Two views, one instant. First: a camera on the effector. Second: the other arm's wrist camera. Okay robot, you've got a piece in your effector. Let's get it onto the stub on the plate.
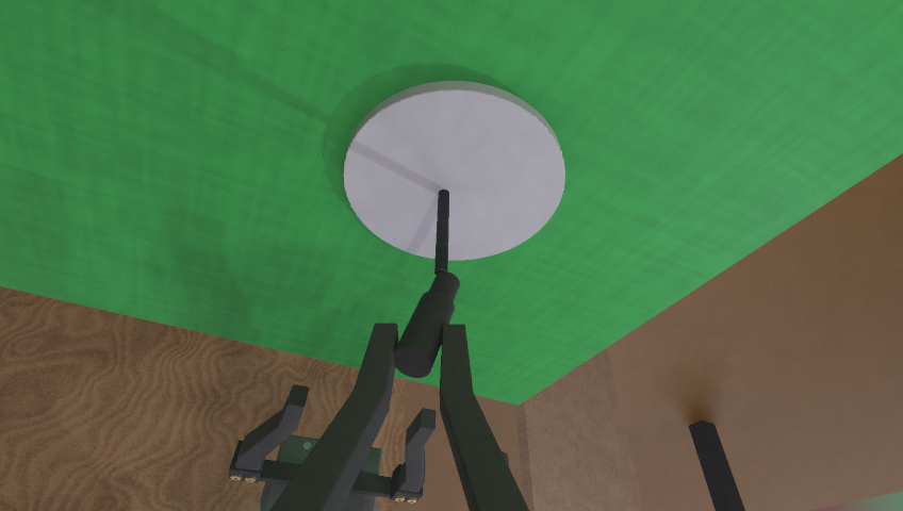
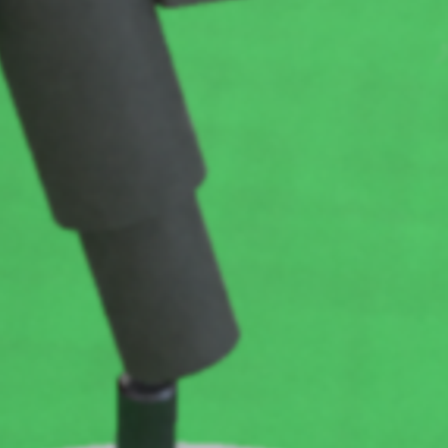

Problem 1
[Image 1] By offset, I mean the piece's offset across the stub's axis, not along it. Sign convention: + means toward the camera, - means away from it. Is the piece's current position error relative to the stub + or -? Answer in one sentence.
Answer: The error is -.

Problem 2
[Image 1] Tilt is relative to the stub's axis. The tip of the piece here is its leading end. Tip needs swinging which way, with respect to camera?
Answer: Toward the camera.

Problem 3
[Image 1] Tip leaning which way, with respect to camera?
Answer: Away from the camera.
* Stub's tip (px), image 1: (441,273)
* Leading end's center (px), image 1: (447,281)
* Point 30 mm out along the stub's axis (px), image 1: (438,341)
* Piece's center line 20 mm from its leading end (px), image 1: (433,314)
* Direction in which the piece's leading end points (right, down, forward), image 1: [0.25, -0.53, 0.81]
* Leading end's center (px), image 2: (183,353)
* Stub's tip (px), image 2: (147,378)
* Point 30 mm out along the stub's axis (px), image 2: (154,56)
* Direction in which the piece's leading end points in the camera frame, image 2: [0.29, 0.85, 0.43]
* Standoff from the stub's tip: 3.0 mm
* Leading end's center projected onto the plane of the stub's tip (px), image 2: (182,383)
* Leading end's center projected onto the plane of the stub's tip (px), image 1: (447,275)
